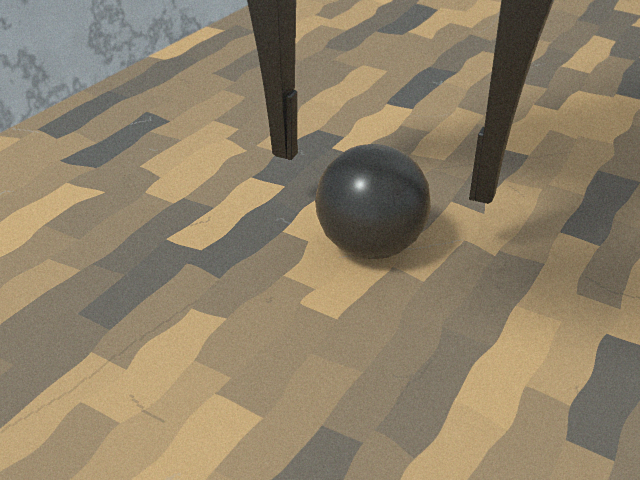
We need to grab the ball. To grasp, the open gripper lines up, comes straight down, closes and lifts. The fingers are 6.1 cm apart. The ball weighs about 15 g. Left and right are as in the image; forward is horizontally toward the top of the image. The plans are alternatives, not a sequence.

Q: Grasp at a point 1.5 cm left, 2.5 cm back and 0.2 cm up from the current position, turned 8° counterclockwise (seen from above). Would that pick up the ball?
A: No.

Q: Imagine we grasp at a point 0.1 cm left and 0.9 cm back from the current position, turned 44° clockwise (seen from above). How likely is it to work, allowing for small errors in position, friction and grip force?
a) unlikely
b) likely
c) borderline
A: b

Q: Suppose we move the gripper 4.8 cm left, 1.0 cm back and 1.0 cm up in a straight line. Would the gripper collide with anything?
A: Yes.

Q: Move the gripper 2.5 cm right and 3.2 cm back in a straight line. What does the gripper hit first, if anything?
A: The ball
